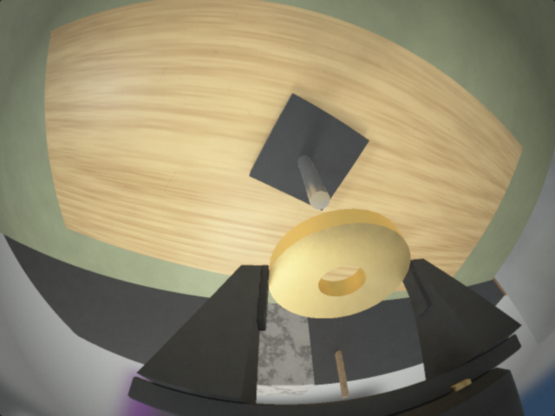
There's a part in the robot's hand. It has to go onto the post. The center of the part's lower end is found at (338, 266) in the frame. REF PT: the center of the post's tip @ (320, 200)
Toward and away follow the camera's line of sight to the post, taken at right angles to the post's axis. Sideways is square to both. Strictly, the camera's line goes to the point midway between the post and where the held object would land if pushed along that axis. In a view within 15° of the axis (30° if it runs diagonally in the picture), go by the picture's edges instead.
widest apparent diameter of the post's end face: 21 px
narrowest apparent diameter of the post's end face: 18 px
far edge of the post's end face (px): (322, 208)
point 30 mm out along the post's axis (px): (334, 239)
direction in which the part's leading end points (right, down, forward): [0.02, -0.53, 0.85]
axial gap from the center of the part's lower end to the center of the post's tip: 38.1 mm
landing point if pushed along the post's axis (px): (320, 211)
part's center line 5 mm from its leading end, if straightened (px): (342, 277)
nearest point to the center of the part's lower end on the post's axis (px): (339, 254)

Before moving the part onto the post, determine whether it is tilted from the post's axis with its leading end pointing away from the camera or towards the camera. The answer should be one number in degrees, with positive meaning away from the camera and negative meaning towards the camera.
-1

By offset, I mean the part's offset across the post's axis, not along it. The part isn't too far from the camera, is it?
Yes, it is.

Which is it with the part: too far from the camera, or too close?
Too far from the camera, 5.8 mm.

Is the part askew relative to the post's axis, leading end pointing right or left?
right
